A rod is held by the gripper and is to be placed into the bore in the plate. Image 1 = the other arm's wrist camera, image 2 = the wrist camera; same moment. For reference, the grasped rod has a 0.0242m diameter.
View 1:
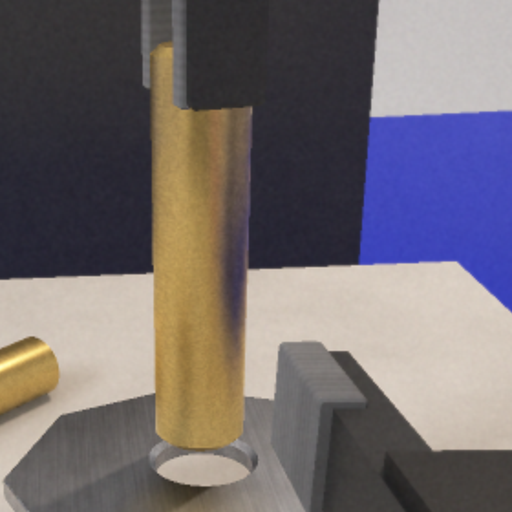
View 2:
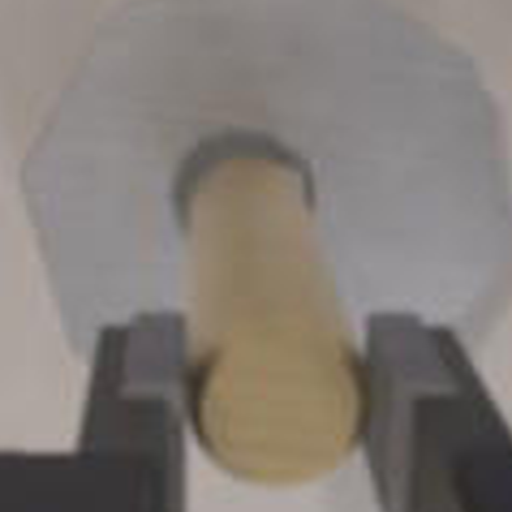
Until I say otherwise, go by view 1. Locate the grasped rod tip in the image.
[199, 433]

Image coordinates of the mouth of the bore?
[202, 458]

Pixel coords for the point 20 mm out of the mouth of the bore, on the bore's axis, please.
[203, 394]

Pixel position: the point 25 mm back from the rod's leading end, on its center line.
[199, 351]

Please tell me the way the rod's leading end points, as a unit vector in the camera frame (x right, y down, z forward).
[0.06, 0.91, 0.42]

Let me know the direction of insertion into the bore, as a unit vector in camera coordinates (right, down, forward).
[0.05, 0.91, 0.42]

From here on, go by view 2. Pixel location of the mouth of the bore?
[242, 196]

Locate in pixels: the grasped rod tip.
[247, 211]

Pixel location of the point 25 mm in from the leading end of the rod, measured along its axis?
[253, 244]

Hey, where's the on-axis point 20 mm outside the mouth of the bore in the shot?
[247, 219]

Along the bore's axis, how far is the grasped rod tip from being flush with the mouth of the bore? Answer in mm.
8.2 mm

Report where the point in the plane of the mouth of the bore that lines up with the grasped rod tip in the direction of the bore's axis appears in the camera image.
[245, 202]

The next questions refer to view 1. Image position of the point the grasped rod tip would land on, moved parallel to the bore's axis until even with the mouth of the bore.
[198, 459]

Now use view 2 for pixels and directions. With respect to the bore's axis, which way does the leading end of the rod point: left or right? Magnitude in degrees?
0°

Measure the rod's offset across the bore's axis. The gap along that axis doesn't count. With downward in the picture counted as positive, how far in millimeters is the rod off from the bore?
+1.4 mm

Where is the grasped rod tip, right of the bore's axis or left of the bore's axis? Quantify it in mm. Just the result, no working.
0.6 mm right
